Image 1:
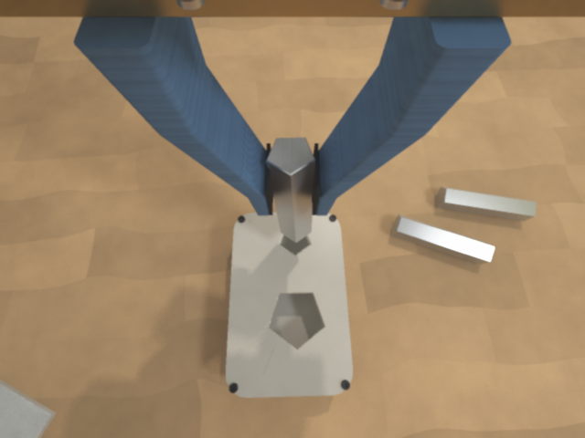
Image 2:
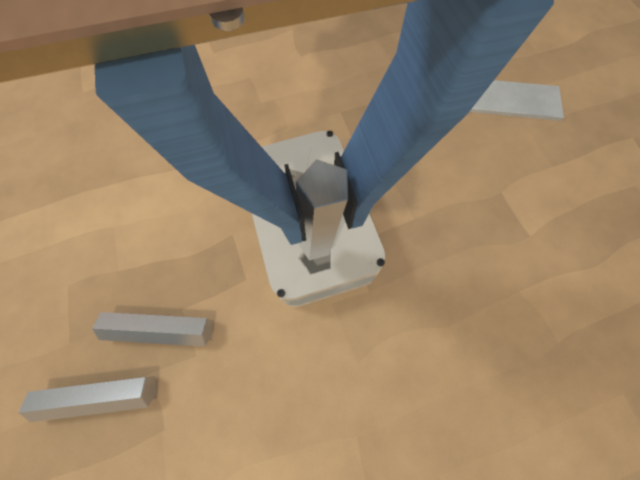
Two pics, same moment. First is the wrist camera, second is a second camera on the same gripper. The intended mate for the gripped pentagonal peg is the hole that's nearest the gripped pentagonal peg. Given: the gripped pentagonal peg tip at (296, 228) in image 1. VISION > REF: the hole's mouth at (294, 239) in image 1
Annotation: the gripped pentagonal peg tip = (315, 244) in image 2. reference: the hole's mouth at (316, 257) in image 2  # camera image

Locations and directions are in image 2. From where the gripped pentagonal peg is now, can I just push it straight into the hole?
No. Swing the gripped pentagonal peg's tail end 4 degrees to the left and 3 degrees away from the viewer, pivoting on its tip. Then guide it straight in.
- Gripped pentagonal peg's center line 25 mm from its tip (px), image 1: (294, 210)
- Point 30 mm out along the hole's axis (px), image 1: (296, 225)
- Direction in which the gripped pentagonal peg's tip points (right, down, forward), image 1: [0.04, 0.42, 0.91]
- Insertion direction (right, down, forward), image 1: [-0.02, 0.35, 0.93]
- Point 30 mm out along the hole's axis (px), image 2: (315, 242)
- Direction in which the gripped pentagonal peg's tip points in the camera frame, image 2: [-0.06, 0.30, 0.95]
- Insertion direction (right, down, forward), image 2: [0.02, 0.35, 0.94]
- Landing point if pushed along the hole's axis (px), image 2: (316, 257)
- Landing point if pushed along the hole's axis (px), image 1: (294, 239)
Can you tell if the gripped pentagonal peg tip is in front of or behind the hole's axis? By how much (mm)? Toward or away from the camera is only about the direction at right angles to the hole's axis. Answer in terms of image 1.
In front, 0.2 mm
